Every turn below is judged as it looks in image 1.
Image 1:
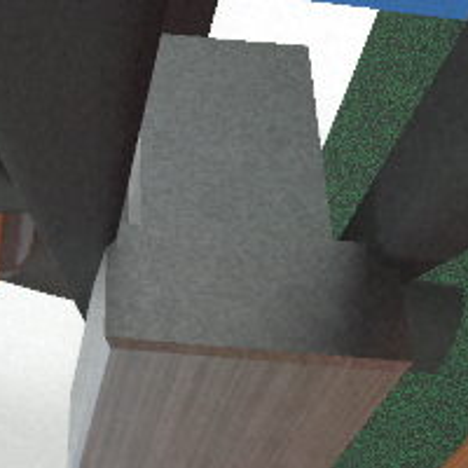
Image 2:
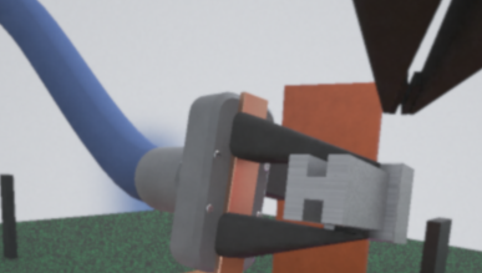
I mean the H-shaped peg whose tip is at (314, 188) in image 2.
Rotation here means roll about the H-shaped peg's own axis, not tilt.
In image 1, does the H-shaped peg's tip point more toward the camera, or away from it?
Away
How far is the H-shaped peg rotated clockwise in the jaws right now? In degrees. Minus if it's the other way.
3
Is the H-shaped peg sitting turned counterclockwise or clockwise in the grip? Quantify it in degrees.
3 degrees clockwise
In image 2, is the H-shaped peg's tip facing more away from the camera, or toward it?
Toward
